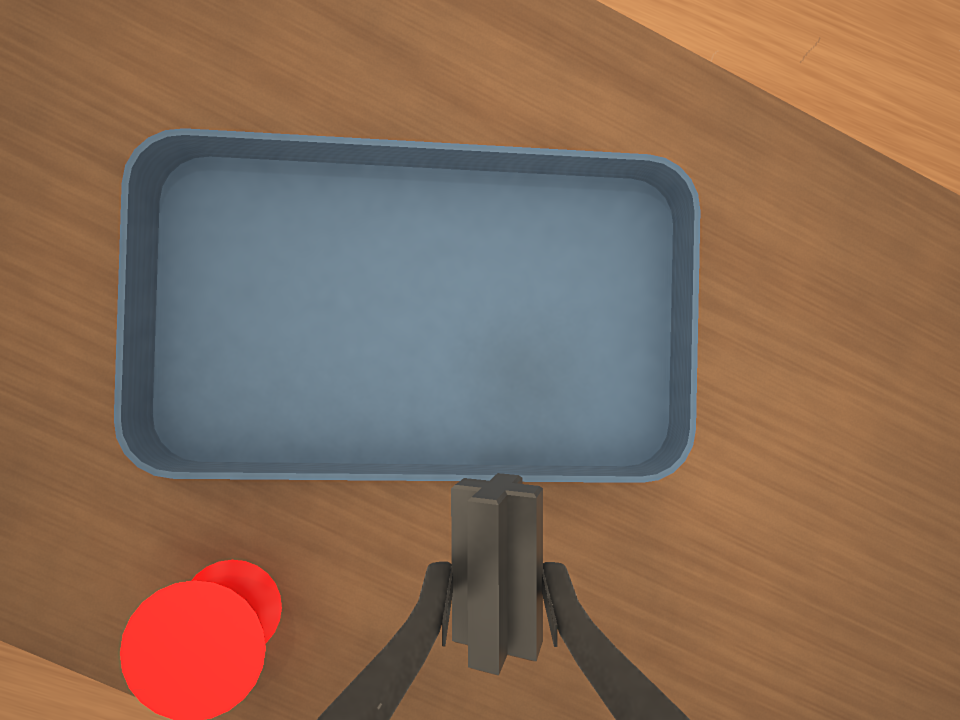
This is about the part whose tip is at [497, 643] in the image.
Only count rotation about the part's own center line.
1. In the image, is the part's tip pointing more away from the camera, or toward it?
Away
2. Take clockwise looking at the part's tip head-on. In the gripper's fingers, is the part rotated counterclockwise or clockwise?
Counterclockwise
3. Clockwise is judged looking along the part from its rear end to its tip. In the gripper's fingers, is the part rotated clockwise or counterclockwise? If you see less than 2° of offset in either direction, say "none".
Clockwise
